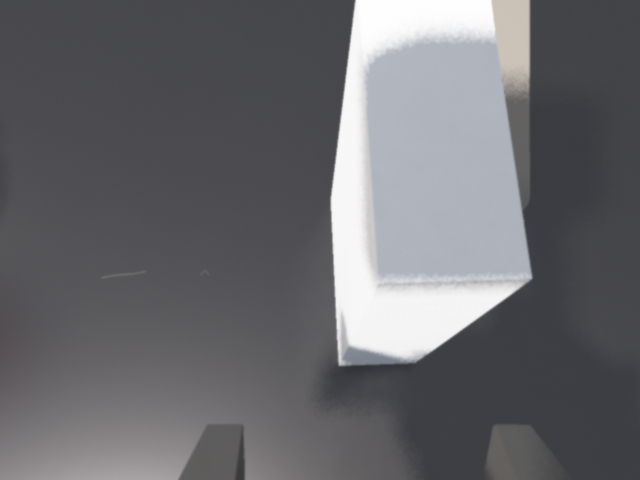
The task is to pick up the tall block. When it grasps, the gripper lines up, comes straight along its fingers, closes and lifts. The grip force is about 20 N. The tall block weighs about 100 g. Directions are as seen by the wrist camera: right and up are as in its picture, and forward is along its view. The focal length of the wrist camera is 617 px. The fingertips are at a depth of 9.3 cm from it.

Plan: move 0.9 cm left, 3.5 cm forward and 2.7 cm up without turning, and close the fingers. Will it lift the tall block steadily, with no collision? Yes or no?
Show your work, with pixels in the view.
Open fingertips: (219, 260) and (398, 262)
Their height above the table: 6.2 cm
Way in: a finger hits the tall block at (419, 302).
Answer: No

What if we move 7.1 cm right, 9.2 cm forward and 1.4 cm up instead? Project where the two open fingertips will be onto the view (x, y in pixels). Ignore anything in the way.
(517, 298) and (639, 299)

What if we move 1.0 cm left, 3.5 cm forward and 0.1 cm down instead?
(215, 397) and (393, 398)
